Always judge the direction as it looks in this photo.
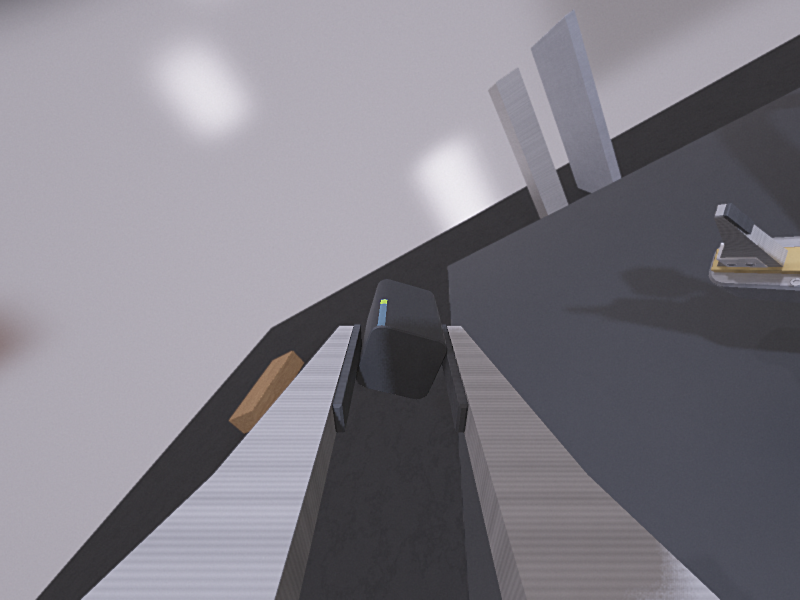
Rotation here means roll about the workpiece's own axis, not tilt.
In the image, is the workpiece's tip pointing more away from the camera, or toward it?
Away
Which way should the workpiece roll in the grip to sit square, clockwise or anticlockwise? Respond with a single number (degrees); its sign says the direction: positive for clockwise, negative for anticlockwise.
-17
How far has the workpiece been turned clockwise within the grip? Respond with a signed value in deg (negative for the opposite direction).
+17
